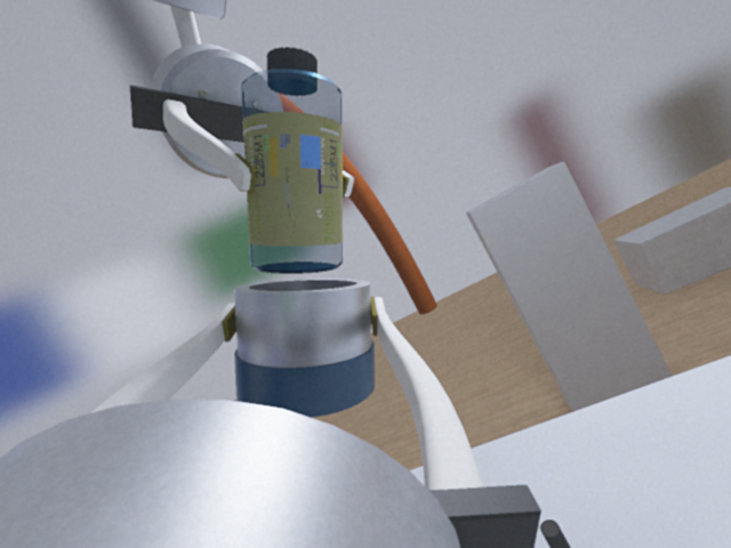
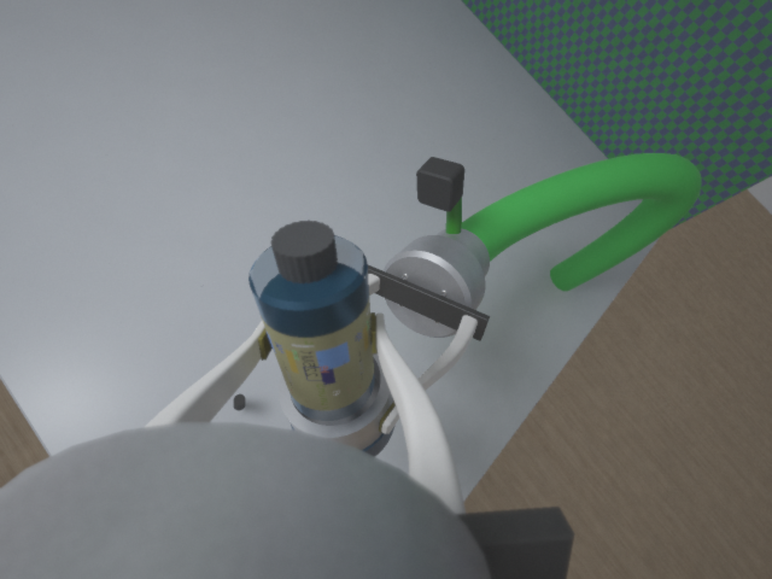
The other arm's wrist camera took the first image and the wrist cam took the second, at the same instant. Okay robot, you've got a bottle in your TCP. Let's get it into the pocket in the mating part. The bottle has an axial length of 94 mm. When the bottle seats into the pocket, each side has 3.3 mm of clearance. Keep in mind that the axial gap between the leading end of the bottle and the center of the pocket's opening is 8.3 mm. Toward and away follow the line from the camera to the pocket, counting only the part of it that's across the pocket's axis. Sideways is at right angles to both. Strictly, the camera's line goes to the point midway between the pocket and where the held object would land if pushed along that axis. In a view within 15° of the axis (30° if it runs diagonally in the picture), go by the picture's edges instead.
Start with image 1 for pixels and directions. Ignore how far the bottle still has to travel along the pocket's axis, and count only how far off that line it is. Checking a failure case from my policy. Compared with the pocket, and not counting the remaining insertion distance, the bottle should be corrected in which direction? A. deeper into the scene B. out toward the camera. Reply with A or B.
B
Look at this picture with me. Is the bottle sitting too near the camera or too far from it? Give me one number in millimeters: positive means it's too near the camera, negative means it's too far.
-5.4 mm
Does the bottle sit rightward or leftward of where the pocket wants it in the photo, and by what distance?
Leftward, 2.9 mm
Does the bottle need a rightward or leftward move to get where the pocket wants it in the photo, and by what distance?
Rightward, 2.9 mm
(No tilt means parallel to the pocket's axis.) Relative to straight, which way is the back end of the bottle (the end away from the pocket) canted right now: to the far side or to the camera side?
Camera side
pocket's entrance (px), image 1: (304, 284)
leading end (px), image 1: (298, 267)
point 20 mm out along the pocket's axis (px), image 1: (303, 243)
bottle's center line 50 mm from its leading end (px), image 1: (295, 161)
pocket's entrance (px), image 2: (335, 380)
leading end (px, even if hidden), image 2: (332, 383)
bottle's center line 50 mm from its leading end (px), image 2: (320, 321)
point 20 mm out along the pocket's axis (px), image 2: (329, 362)
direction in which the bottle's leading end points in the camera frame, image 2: [0.01, 0.73, 0.69]
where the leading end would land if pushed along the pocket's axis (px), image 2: (335, 390)
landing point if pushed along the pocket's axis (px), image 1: (298, 283)
